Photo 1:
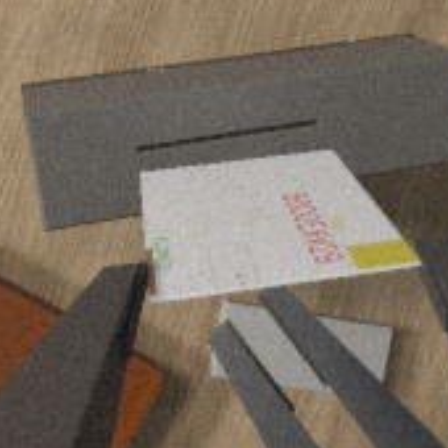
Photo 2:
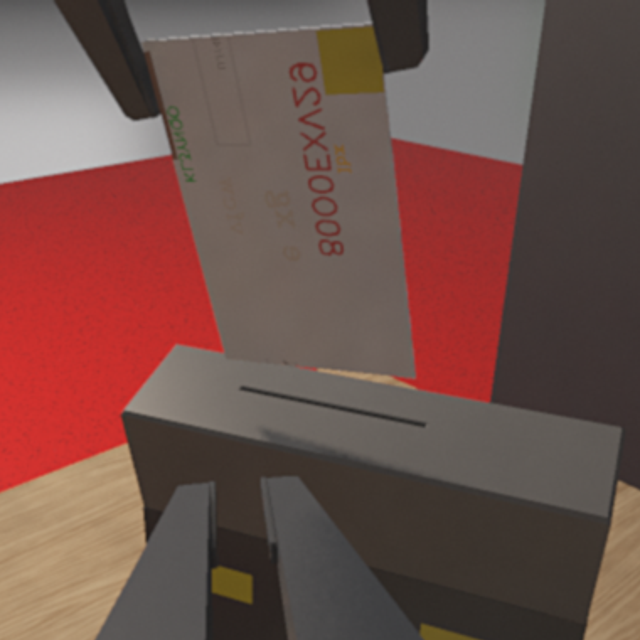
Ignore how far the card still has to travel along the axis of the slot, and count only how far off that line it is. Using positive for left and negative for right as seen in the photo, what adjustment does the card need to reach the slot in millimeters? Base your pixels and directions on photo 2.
-3.1 mm
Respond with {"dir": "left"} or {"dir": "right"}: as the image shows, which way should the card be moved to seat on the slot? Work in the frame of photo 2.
{"dir": "right"}
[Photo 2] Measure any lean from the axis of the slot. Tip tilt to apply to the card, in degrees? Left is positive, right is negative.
+6°
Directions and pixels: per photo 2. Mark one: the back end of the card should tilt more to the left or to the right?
right
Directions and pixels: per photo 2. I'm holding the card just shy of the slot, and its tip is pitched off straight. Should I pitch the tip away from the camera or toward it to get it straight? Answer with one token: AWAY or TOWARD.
AWAY
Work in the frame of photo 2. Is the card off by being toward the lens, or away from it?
Toward the lens, 2.7 mm.
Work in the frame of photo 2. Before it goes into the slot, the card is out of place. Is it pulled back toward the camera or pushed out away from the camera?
Pulled back
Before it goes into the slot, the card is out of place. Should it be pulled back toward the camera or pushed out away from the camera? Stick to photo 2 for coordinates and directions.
Pushed out
